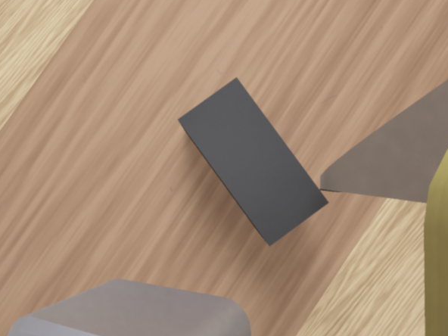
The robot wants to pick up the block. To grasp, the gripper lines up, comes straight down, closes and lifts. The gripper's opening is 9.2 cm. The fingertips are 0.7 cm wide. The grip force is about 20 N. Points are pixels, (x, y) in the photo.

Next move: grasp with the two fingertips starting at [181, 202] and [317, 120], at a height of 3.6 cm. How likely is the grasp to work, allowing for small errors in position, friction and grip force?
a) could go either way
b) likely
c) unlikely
b
